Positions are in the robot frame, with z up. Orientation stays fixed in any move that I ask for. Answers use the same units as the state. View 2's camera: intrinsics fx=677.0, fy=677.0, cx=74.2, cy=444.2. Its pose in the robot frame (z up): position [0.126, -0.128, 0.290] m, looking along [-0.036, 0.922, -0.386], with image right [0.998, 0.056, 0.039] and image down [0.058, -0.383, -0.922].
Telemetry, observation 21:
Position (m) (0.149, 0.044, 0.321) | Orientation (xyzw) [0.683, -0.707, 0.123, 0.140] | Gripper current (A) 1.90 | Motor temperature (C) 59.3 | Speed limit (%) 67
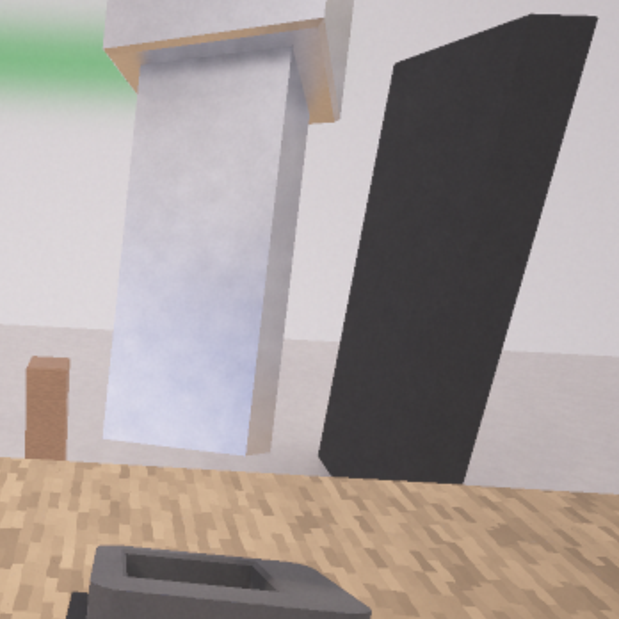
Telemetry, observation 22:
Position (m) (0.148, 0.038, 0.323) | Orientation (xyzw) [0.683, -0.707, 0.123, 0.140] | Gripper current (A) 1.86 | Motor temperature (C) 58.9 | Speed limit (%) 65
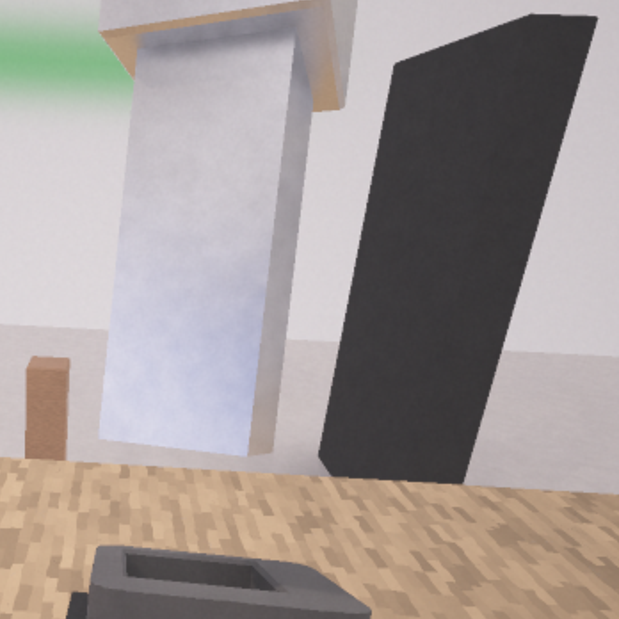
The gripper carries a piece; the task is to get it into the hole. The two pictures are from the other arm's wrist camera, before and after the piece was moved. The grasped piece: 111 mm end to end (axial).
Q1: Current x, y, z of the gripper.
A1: (0.148, 0.038, 0.323)
